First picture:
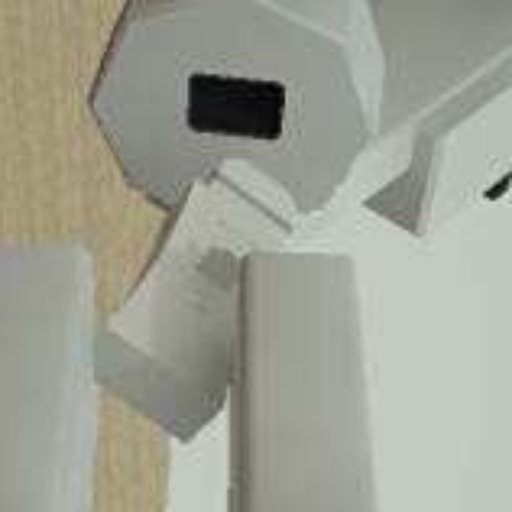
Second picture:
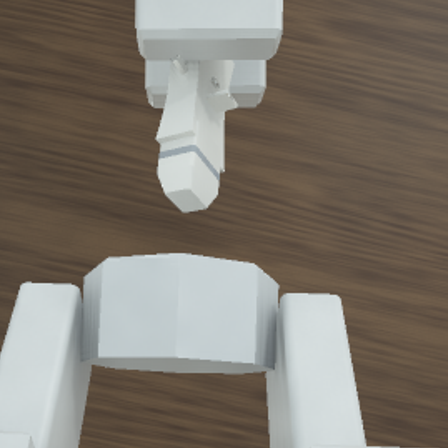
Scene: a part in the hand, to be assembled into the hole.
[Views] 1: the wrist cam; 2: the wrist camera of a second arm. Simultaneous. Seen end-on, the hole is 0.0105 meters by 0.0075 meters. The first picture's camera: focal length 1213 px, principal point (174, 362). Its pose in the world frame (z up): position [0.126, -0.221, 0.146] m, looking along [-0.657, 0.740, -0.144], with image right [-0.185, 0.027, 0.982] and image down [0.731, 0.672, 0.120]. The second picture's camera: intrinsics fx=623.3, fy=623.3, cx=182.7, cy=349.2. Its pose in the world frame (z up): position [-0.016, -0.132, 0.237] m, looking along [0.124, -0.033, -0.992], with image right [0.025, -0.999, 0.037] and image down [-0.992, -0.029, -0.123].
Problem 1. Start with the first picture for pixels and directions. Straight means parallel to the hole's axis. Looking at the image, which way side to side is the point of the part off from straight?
Right
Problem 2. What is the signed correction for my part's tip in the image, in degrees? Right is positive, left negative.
-11°
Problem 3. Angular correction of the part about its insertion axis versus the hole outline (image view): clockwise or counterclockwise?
counterclockwise
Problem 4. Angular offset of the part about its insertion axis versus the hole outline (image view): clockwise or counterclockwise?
clockwise
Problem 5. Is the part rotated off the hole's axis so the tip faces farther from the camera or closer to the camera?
farther
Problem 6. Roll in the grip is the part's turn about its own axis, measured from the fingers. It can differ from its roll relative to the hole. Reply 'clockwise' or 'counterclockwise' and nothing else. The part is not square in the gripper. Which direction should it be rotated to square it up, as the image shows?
counterclockwise
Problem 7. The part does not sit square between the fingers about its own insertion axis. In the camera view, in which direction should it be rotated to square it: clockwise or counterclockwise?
Counterclockwise
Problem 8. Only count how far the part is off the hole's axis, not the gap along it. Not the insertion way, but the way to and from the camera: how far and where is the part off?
1.2 mm too far from the camera
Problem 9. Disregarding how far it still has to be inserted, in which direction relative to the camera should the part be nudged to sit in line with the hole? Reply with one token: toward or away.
toward
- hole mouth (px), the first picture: (235, 107)
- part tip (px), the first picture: (254, 189)
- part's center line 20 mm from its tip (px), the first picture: (193, 301)
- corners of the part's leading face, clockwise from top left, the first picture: (240, 156), (292, 194), (267, 221), (217, 184)
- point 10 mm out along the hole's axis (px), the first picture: (223, 160)
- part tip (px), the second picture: (186, 201)
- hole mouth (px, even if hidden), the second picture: (192, 276)
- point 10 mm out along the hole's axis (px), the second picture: (194, 221)
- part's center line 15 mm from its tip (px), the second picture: (194, 127)
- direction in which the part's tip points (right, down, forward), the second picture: [-0.10, 0.95, -0.28]
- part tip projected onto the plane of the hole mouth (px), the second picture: (183, 271)
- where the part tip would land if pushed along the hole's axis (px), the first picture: (267, 122)
